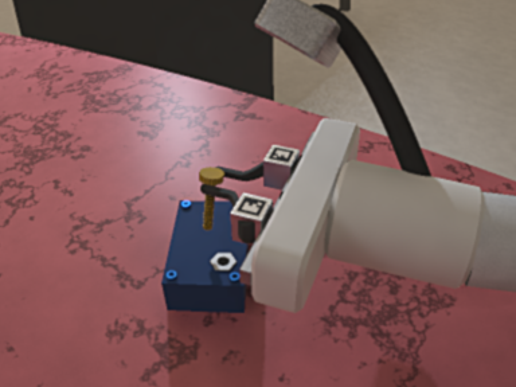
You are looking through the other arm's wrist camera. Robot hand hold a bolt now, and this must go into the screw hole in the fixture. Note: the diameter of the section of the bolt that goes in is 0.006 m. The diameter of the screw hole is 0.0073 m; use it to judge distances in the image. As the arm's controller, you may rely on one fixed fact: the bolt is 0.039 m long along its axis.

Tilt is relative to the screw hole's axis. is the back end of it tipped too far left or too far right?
right
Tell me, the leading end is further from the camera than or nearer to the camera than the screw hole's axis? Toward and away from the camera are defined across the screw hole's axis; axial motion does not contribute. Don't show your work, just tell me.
further
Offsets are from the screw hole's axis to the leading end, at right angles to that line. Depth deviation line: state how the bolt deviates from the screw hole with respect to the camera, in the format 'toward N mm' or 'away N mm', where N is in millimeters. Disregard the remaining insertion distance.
away 18.7 mm
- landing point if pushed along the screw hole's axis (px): (208, 240)
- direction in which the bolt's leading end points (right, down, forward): [-0.05, 0.86, 0.50]
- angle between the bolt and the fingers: 86°
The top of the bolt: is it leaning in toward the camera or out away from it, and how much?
Out away from the camera, 7 degrees
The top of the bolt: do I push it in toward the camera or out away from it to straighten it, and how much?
In toward the camera, 7 degrees
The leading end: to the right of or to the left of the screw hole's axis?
left
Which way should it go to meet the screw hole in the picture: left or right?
Right
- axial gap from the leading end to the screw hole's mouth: 10.7 mm
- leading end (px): (207, 228)
